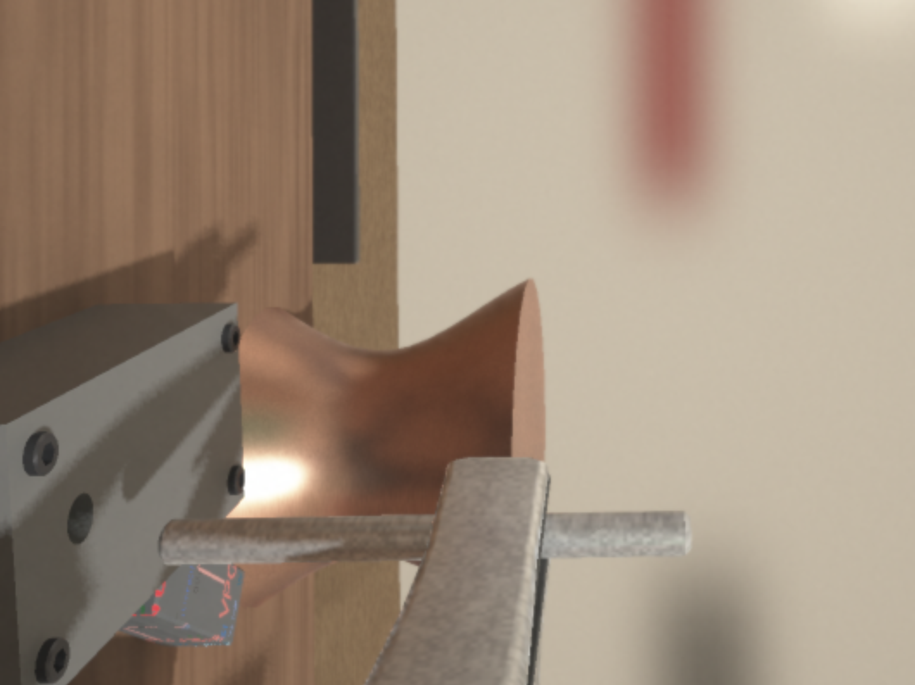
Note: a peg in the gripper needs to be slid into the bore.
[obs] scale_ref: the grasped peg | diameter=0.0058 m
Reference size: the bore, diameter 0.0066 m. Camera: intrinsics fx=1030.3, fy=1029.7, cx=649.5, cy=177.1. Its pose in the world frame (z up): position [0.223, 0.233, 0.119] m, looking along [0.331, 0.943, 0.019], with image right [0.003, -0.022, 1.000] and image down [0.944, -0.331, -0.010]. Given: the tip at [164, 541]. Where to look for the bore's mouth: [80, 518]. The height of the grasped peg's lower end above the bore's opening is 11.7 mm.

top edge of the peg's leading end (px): [167, 525]
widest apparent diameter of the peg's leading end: 33 px
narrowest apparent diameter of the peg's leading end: 13 px
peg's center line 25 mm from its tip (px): [354, 538]
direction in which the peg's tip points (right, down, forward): [-1.00, 0.01, -0.02]
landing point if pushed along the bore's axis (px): [75, 543]
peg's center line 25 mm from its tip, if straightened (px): [354, 538]

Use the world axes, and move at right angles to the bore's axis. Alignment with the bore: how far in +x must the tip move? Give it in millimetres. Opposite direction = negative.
-2

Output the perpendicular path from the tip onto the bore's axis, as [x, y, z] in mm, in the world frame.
[-2.2, 2.2, 0.0]

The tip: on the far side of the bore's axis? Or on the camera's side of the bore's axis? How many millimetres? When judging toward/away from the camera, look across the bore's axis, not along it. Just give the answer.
0 mm

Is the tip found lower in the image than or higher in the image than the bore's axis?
lower

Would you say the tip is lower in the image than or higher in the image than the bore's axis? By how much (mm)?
3 mm lower

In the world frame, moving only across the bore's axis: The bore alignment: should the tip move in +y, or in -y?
+y

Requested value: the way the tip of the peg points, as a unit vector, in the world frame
[0.00, 0.00, -1.00]

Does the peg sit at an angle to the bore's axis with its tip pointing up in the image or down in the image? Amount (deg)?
0°
